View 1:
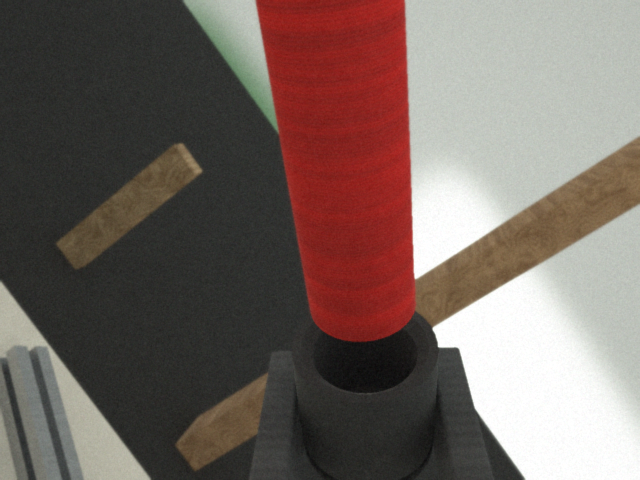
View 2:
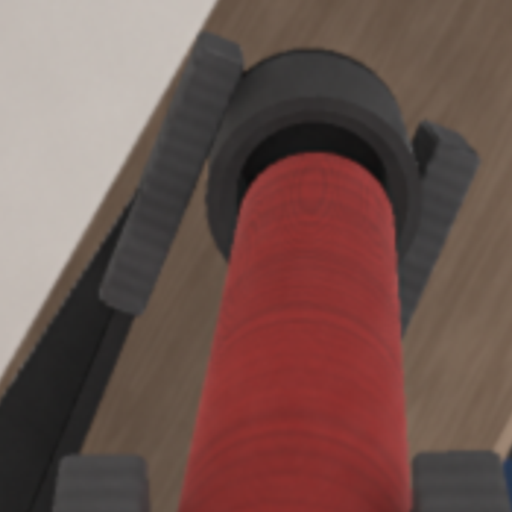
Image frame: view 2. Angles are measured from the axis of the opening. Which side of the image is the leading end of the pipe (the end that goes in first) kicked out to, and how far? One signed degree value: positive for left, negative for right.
-3°
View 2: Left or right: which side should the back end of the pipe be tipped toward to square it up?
Right
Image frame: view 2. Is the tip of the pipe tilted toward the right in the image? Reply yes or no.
yes
